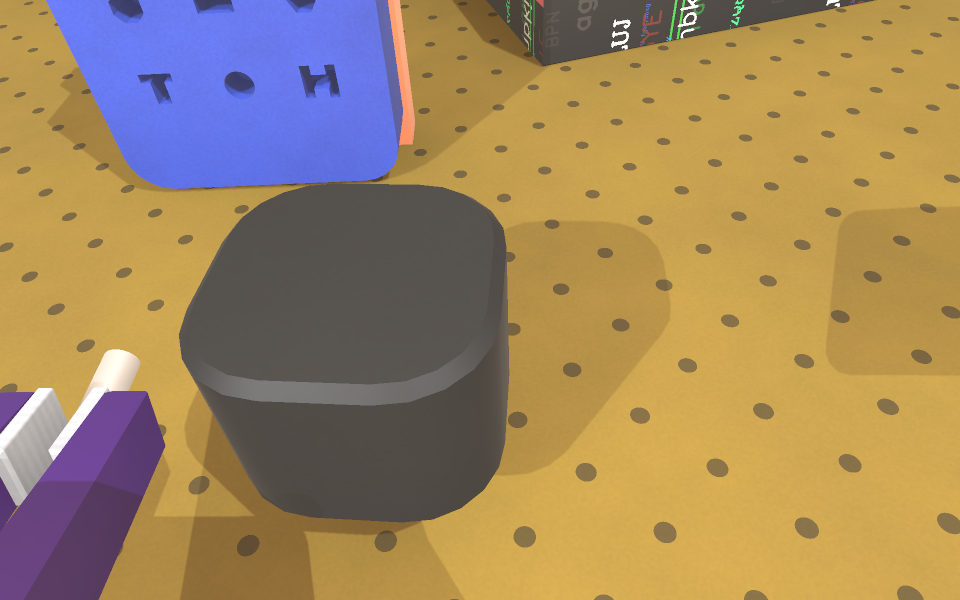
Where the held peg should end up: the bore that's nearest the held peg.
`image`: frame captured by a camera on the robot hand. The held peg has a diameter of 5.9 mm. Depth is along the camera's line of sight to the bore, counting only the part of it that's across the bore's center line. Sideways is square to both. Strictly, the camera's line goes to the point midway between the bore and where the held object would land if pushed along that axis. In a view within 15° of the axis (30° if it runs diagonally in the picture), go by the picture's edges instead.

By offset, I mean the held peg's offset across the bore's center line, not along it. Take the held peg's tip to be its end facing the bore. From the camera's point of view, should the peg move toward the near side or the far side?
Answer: Toward the near side.

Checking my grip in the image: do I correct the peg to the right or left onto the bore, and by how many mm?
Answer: Left, 2 mm

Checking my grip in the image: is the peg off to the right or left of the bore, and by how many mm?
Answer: Right, 2 mm
